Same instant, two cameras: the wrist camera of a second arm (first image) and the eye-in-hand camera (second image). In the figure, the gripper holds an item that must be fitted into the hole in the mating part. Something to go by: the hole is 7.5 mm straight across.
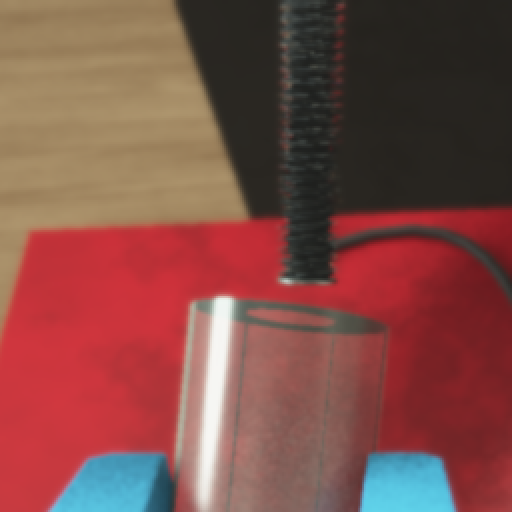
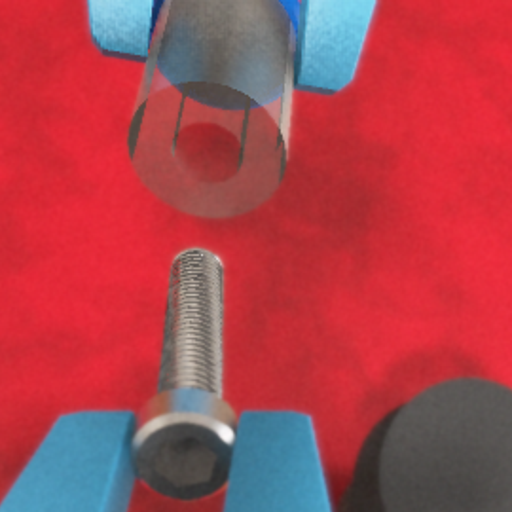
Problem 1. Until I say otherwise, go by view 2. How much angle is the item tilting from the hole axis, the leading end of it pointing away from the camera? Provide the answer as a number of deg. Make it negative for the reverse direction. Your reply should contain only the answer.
14.5
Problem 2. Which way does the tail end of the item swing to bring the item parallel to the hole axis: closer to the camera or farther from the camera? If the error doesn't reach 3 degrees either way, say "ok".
Farther
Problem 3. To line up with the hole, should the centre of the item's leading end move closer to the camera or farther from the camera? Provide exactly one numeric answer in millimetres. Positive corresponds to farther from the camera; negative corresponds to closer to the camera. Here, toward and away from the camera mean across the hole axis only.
-11.9
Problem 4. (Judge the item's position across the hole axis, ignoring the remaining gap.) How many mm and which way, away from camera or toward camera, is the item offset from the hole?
11.9 mm away from the camera.
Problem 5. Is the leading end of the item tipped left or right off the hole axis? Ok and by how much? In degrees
2.3 degrees left
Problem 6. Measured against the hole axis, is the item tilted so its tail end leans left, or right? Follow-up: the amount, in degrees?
2.3 degrees right
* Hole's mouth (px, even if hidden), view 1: (291, 317)
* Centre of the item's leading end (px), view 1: (307, 283)
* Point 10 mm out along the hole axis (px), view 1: (303, 201)
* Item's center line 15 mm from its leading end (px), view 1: (310, 120)
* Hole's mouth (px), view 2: (207, 153)
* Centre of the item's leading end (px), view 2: (197, 270)
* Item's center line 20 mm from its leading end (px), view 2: (191, 361)
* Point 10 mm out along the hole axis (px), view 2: (198, 210)
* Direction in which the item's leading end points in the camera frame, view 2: [-0.13, -0.57, 0.81]
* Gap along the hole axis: 5.1 mm
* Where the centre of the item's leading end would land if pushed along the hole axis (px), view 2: (201, 242)
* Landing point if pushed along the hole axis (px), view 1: (302, 336)
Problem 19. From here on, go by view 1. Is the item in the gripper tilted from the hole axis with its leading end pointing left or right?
Right
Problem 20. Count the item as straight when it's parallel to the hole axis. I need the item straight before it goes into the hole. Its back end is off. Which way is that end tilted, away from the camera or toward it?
Toward the camera.
